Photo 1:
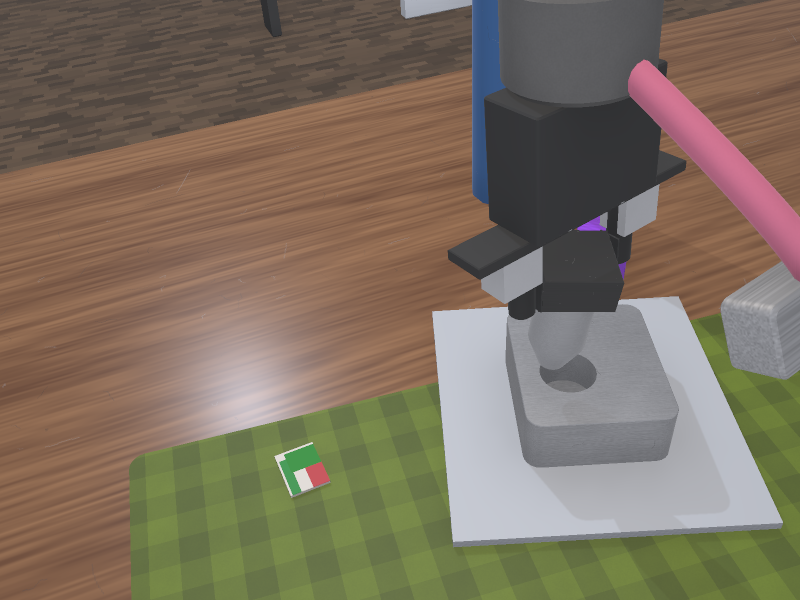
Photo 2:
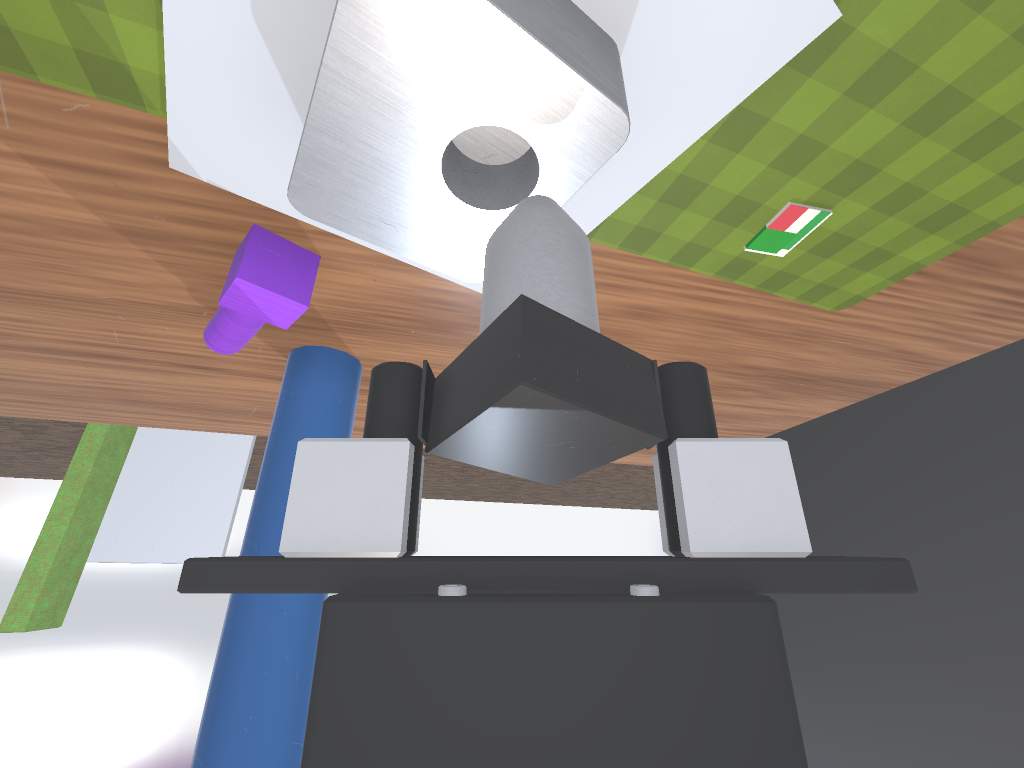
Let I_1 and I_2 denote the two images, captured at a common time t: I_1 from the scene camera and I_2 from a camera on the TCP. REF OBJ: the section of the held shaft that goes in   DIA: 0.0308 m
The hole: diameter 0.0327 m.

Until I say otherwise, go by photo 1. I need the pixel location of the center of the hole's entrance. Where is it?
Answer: [568, 371]

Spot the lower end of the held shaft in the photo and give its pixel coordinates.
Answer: [551, 359]

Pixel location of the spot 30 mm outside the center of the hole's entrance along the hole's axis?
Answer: [572, 333]

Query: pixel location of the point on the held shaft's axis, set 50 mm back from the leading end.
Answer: [566, 296]

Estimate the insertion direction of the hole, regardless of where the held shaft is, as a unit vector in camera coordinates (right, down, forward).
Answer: [0.06, 0.77, 0.64]

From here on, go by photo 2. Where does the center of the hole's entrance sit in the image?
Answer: [490, 172]

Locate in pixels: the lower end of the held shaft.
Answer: [537, 216]

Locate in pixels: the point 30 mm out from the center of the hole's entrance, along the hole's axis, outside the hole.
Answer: [487, 241]

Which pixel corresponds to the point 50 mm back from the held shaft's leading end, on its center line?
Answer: [539, 343]

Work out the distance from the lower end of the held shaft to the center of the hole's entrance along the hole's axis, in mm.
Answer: 19.8 mm

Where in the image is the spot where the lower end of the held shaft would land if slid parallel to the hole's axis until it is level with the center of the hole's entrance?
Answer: [536, 172]

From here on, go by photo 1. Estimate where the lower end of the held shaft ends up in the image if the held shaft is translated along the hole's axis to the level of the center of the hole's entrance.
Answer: [548, 384]

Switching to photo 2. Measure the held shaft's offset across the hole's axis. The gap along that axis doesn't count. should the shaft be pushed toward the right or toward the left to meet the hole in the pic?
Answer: toward the left

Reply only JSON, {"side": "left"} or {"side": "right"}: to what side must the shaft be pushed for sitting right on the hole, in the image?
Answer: {"side": "left"}

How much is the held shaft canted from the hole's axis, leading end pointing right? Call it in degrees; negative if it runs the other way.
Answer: 1

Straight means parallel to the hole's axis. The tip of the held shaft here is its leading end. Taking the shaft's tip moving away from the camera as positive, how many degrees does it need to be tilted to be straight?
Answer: -7°
